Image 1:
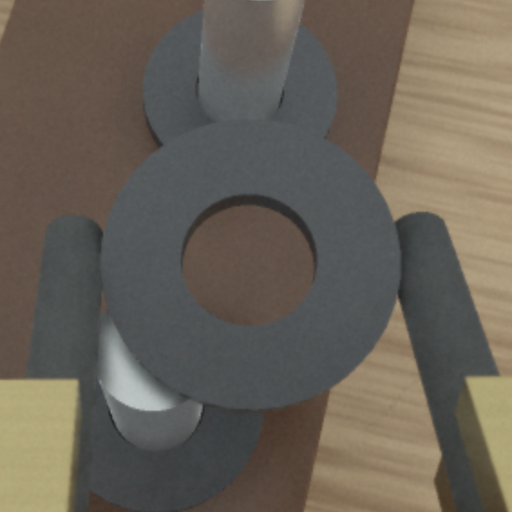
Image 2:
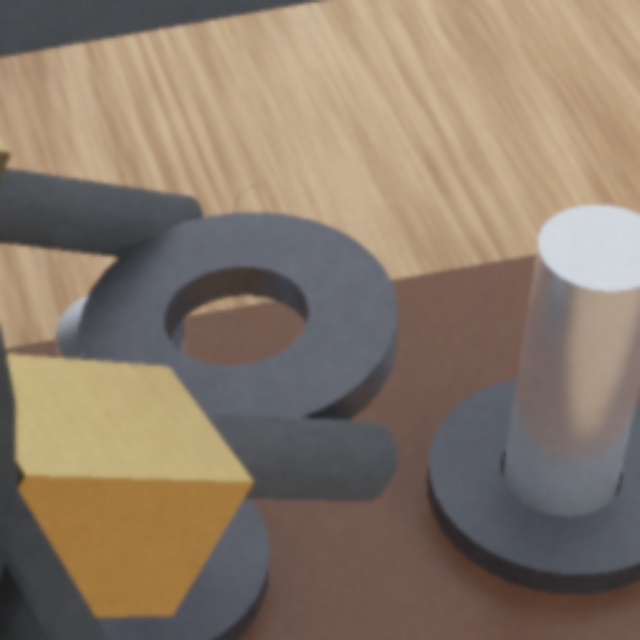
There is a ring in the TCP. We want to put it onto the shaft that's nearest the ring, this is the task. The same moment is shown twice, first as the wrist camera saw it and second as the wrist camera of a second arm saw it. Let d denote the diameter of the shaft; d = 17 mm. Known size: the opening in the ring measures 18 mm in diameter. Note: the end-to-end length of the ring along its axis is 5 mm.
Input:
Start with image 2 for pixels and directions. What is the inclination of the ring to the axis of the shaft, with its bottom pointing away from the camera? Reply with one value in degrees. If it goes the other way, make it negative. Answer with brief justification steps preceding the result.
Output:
If it were straight, the ring would be seen about 45° from end-on
It's seen about 46° from end-on
Its rear end leans 46 - 45 = 1° further from the camera, so its bottom points nearer to the camera
Final answer: -1
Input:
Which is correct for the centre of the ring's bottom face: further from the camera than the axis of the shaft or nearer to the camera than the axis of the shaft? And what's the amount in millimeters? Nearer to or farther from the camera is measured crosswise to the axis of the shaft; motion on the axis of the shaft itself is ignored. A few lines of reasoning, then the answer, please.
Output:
Image 2: bottom at (239, 344), shaft at (120, 332)
Image 1: bottom at (247, 267), shaft at (153, 349)
Let g be the gap along the axis, d the offset away from image 2's camera, and s the offset to the right in image 2
s ≈ 15.3 mm
In image 2 it looks -2.6 mm out along the axis: 0.71 g + 0.7 d - 0.03 s = -2.6
In image 1 it looks 13.7 mm across the axis (right is positive): -0.87 d + 0.49 s = 13.7
Solving: g = 4.0 mm, d = -7.1 mm
Final answer: 7.1 mm nearer
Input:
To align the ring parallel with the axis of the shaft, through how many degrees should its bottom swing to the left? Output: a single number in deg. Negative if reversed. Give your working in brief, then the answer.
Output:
Bottom at (239, 344)
10 mm back along its center line: (232, 285)
If it were straight, that would be at (239, 286)
The difference has a component of 6.8 px to the left
At about 8.19 px/mm, that's 6.8 / 8.19 = 0.8 mm
Its rear end leans asin(0.8 / 10) = 5° that way, so its bottom points to the right
Final answer: 5
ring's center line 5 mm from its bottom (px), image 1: (248, 259)
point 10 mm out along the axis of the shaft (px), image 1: (152, 333)
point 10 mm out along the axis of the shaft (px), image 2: (116, 276)
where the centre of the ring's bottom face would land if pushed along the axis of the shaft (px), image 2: (239, 366)
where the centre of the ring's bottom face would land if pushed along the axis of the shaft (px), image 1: (245, 276)
